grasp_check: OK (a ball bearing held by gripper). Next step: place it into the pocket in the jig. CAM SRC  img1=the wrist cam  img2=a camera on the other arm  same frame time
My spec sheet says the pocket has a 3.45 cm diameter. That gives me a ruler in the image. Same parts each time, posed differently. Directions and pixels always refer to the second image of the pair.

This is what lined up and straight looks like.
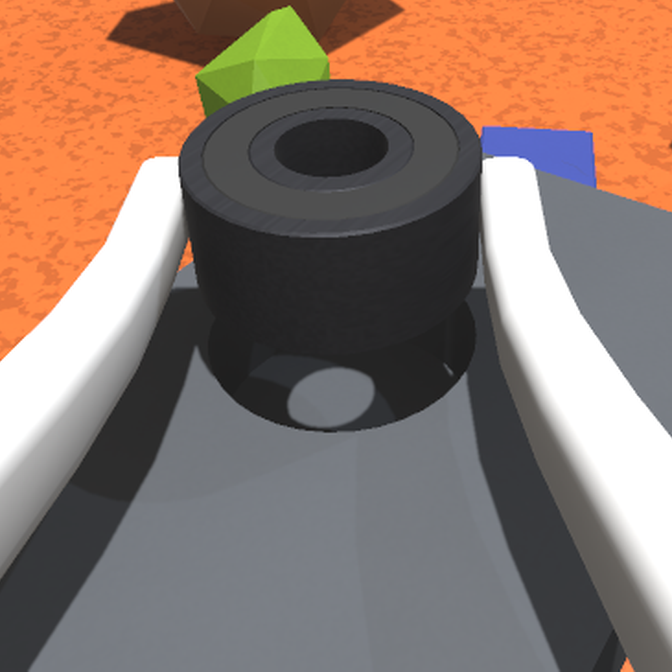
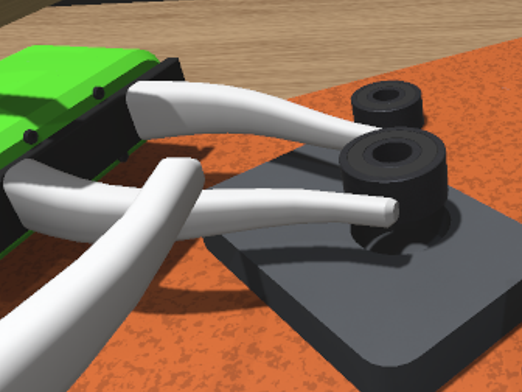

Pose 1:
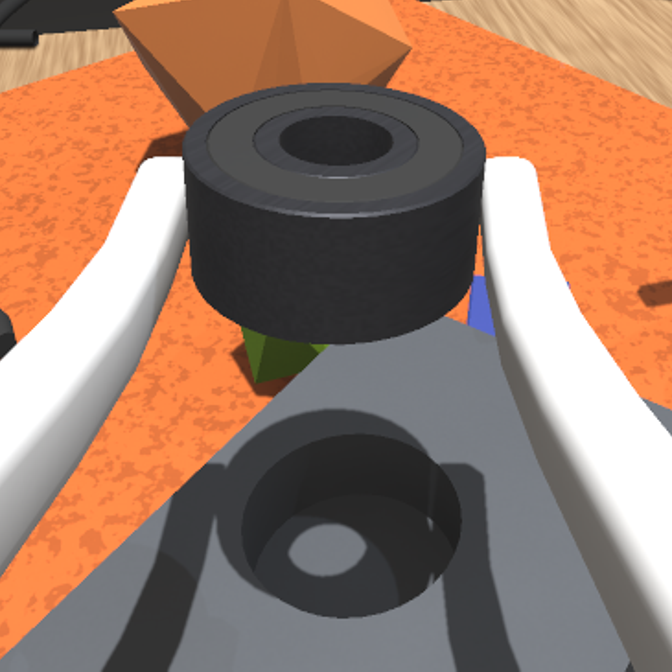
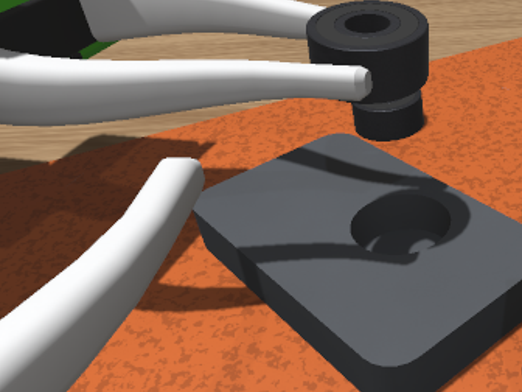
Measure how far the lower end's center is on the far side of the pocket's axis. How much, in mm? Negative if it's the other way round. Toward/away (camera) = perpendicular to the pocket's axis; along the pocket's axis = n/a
+1
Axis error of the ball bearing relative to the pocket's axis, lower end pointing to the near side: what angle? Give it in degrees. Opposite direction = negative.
-5
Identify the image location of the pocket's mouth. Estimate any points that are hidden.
[400, 222]

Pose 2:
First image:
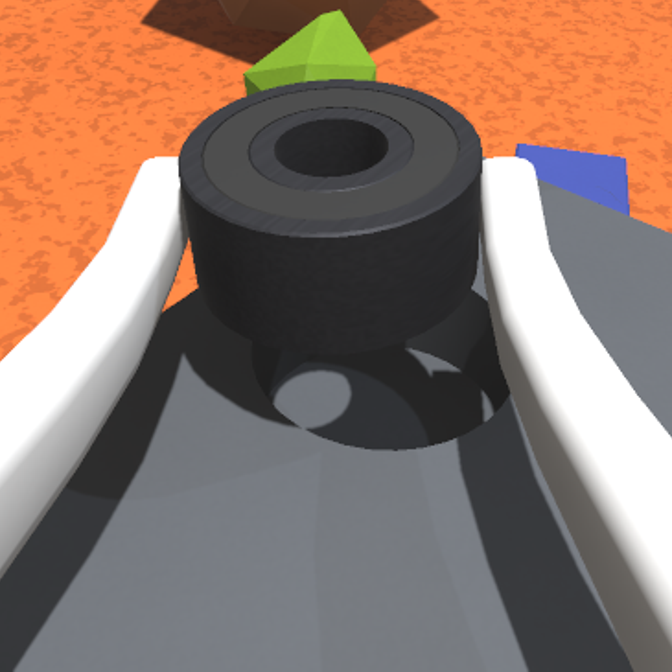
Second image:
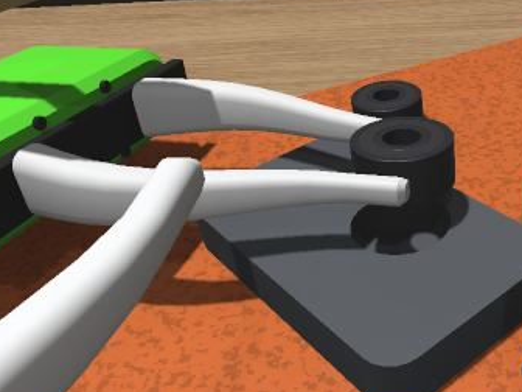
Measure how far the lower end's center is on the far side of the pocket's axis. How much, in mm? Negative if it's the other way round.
+6
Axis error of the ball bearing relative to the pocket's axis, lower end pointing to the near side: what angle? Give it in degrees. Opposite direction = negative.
+4
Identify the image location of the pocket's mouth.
[400, 222]

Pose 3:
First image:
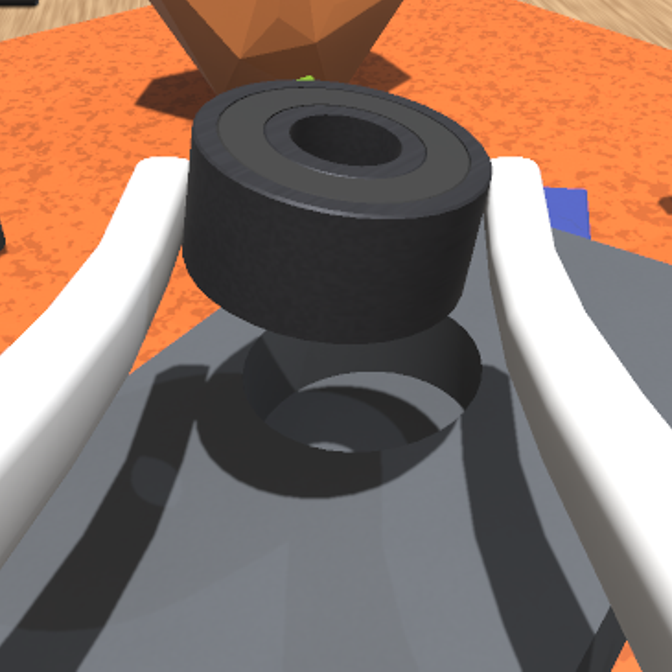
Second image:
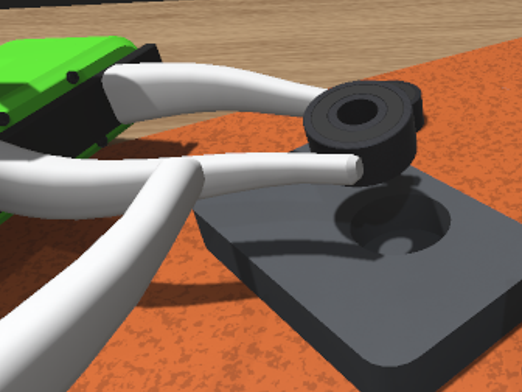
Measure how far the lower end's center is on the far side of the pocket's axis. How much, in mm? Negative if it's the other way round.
+7
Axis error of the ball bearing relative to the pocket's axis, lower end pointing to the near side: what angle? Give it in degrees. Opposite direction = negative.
-11
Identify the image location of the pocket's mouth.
[400, 222]
